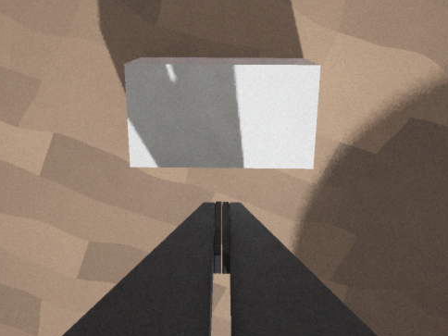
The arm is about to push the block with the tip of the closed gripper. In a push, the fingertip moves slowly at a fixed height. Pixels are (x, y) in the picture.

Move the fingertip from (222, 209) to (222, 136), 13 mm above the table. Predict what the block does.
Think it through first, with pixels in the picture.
In the picture, it goes mostly up.
The center of mass is at (221, 109).
The push's line passes through the center of mass.
Pushing up, through the center of mass, slides it with almost no turn.
Answer: It slides along with almost no turn.
